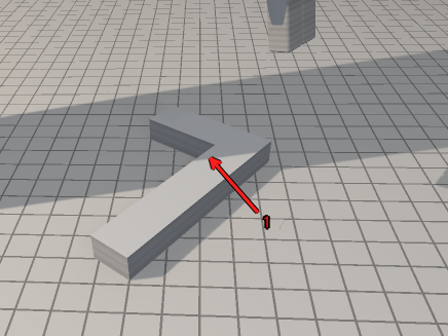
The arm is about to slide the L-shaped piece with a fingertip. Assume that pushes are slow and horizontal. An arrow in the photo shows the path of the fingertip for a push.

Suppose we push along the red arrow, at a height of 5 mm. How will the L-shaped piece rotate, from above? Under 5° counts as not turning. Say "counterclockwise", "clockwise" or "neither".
counterclockwise
